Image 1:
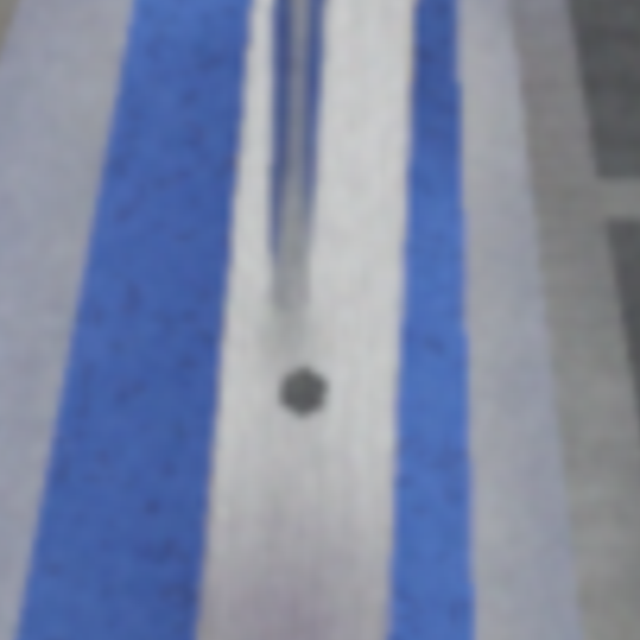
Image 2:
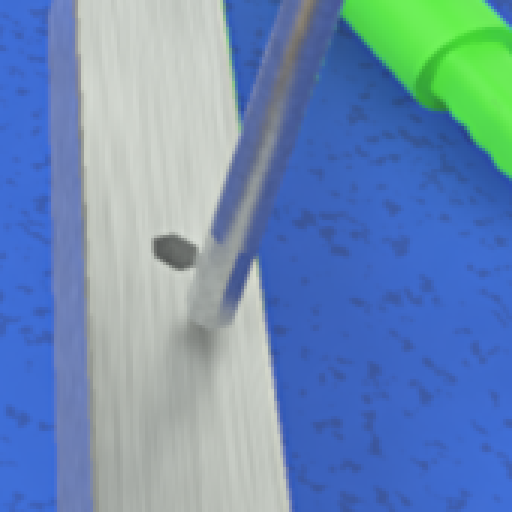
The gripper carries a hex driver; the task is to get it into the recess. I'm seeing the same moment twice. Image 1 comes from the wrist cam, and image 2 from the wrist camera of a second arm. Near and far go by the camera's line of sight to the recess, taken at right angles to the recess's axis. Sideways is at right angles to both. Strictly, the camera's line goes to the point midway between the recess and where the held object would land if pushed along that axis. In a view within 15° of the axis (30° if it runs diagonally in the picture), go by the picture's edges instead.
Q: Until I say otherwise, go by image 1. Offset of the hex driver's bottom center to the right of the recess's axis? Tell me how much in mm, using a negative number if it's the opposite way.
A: -1.5
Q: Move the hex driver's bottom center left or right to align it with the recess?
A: right
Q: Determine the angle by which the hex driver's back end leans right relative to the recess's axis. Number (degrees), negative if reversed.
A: 1
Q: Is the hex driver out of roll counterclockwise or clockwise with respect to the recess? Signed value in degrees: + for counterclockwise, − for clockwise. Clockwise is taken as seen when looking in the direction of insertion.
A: 1
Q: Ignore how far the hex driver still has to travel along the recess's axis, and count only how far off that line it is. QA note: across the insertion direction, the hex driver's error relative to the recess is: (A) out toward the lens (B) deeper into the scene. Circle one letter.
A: B
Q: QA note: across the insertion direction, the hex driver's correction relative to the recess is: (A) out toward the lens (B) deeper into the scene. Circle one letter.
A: A
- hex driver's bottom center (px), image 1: x=289, y=293
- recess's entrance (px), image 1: x=303, y=392
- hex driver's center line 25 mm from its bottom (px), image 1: x=293, y=164
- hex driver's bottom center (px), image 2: x=207, y=314
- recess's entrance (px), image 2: x=176, y=251
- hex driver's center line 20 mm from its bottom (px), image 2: x=264, y=146
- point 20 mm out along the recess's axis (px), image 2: x=230, y=88
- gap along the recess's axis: 1.4 mm
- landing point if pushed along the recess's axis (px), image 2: x=204, y=325
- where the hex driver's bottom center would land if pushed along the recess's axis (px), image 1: x=289, y=299
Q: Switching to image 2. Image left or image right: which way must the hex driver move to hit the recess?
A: Image left
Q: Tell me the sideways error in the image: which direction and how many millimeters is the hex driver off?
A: Right, 4.3 mm
